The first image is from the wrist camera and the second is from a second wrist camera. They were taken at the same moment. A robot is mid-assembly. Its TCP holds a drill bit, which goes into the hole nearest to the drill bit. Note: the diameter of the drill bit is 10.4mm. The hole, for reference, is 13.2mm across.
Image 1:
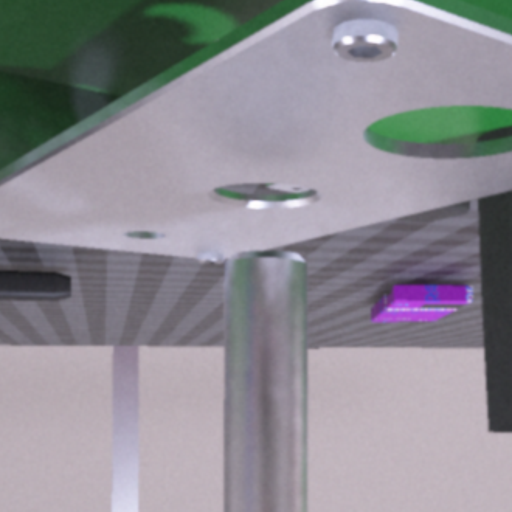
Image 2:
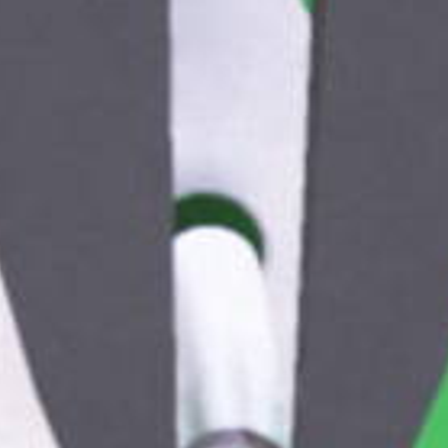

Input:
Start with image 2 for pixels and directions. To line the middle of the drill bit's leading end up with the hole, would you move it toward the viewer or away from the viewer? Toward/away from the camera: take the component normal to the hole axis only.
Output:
away
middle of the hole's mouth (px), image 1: (265, 196)
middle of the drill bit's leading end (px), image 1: (266, 255)
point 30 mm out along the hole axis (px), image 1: (266, 431)
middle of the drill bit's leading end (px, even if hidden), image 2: (207, 273)
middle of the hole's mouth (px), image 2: (203, 255)
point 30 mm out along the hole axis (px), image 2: (219, 379)
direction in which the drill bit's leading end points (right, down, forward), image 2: [-0.03, -0.57, 0.82]
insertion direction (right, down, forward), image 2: [-0.04, -0.56, 0.82]
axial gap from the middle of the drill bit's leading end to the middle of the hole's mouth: 8 mm
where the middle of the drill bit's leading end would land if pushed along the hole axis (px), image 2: (203, 244)
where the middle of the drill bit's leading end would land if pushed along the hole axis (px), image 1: (266, 193)
